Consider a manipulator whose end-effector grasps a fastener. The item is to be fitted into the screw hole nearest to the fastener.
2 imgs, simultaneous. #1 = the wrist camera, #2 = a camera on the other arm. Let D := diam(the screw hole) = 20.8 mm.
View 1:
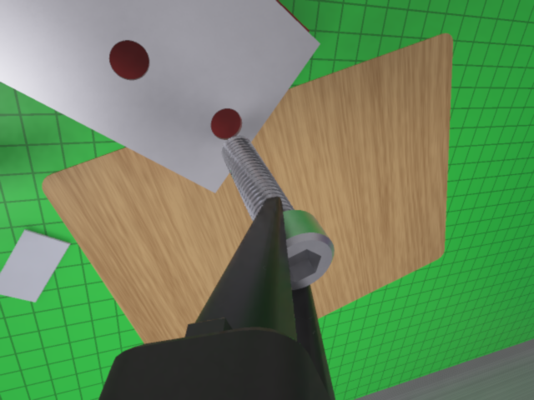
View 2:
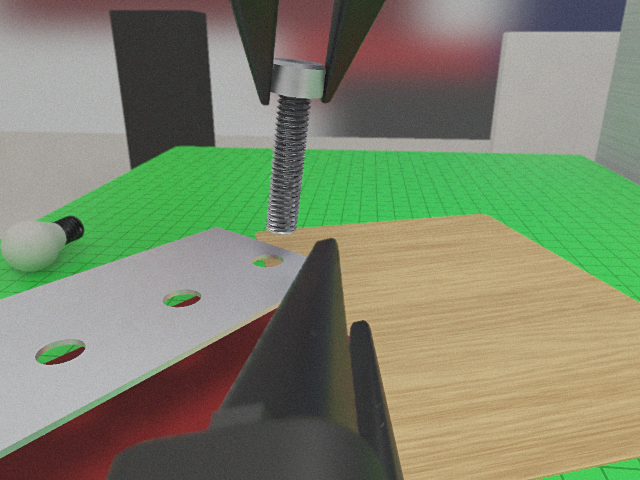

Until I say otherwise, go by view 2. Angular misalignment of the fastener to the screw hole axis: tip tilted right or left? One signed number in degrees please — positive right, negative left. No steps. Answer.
-6.8
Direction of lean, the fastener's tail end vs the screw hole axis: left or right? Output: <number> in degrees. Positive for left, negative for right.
-6.8
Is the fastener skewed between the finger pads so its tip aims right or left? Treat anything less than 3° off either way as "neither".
Left
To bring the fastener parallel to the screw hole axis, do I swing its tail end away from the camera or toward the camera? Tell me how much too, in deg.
Away, 3.0°
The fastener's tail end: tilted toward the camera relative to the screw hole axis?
Yes
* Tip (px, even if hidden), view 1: (236, 149)
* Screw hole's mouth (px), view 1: (226, 124)
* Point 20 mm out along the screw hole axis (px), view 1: (235, 134)
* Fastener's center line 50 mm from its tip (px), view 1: (262, 196)
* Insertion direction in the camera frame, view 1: [-0.36, -0.45, 0.82]
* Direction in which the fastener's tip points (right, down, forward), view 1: [-0.32, -0.56, 0.77]
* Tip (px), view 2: (281, 228)
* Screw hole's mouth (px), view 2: (267, 260)
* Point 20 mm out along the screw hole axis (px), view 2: (266, 231)
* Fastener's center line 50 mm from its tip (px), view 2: (289, 150)
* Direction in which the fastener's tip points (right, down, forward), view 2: [-0.12, 0.91, 0.40]
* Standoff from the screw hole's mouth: 21.9 mm
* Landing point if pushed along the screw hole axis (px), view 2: (282, 260)
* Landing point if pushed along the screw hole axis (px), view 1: (227, 138)
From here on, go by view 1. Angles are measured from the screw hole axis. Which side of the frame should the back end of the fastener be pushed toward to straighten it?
Right
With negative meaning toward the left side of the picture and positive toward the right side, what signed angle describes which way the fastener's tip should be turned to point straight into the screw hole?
-2.3°
